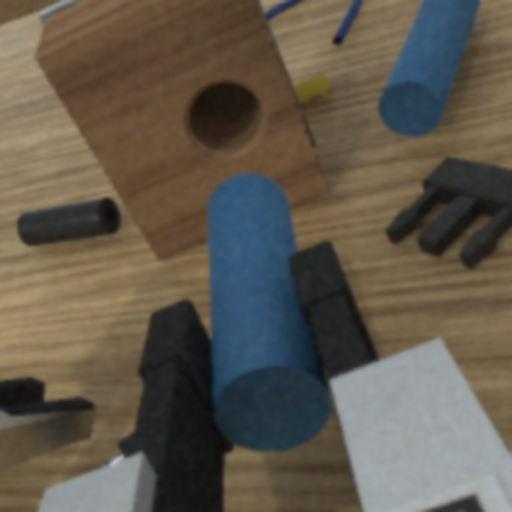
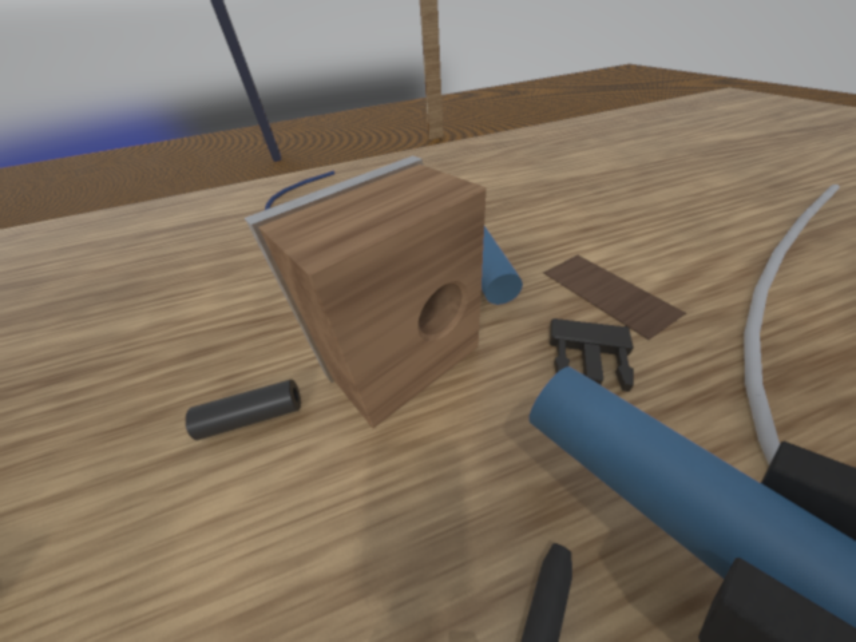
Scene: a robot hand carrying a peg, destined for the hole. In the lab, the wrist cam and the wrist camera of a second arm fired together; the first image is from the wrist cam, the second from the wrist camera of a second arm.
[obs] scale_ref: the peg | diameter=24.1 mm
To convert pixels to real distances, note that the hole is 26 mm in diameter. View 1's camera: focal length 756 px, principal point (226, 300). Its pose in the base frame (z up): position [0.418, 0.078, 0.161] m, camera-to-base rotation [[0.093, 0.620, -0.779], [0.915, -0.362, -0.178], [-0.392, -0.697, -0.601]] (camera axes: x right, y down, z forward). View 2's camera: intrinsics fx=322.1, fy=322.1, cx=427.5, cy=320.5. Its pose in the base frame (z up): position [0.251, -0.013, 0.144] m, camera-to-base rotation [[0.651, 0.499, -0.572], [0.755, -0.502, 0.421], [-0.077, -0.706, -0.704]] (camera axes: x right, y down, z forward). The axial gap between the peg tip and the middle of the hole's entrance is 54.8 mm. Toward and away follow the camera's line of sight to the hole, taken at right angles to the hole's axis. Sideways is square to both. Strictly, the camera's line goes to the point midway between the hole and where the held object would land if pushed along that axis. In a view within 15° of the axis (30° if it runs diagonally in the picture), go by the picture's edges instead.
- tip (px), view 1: (247, 210)
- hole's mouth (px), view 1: (226, 120)
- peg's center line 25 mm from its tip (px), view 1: (253, 255)
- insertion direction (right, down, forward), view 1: [-0.09, -0.62, 0.78]
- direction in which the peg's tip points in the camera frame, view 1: [-0.04, -0.58, 0.82]
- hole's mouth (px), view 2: (444, 312)
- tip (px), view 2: (551, 395)
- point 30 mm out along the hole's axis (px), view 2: (497, 349)
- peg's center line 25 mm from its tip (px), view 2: (623, 446)
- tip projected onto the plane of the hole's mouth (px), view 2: (444, 318)
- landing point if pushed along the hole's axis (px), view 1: (229, 128)

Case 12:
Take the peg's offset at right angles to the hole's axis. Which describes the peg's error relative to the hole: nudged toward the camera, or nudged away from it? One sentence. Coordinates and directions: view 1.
It's nudged away from the camera.

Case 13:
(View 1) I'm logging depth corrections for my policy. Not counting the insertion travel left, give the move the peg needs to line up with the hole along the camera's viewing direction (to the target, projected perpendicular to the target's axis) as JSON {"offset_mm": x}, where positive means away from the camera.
{"offset_mm": -3.5}

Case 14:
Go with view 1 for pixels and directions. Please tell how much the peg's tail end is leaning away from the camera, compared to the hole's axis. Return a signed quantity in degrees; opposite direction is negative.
-4

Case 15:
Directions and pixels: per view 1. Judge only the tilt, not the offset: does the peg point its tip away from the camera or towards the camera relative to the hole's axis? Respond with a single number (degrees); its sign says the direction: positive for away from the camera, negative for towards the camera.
4

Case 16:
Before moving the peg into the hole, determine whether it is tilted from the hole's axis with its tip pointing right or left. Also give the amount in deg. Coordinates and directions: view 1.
3° right

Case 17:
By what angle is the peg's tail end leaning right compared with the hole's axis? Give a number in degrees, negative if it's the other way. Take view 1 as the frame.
-3
